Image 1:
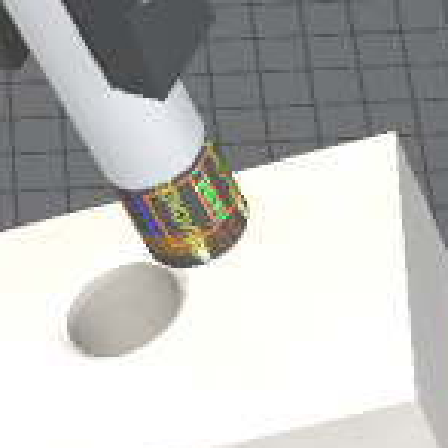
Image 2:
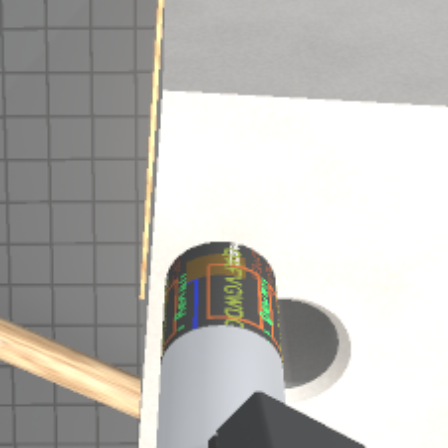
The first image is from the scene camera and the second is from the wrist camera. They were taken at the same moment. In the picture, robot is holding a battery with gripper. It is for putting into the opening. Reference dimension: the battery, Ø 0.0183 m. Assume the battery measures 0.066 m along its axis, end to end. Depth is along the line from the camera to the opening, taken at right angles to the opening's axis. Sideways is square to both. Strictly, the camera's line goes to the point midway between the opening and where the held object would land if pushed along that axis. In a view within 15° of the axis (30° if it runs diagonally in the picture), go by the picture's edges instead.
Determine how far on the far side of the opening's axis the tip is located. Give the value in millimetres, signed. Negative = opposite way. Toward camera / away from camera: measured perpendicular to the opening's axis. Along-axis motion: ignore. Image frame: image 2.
-16.2
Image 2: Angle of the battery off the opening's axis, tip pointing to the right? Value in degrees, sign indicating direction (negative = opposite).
+1.8
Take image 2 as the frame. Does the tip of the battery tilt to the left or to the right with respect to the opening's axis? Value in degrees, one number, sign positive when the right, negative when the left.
+1.8
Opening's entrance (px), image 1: (119, 302)
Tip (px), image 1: (199, 228)
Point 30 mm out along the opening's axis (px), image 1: (53, 184)
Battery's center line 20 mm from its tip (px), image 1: (153, 149)
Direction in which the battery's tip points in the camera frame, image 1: [0.32, 0.63, 0.71]
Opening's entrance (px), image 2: (280, 352)
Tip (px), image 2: (220, 284)
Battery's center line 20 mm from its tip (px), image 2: (221, 369)
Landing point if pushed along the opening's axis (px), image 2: (220, 282)
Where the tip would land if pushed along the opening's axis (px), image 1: (200, 230)
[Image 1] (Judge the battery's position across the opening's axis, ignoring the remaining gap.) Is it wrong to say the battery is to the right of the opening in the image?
No
